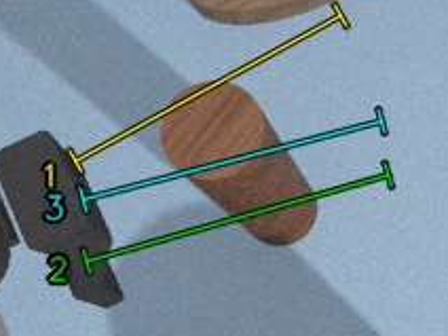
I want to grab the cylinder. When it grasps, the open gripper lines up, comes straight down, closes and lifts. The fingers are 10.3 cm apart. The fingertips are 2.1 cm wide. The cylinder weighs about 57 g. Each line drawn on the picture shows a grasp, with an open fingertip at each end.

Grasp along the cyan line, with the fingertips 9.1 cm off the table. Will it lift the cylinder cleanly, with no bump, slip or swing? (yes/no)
yes
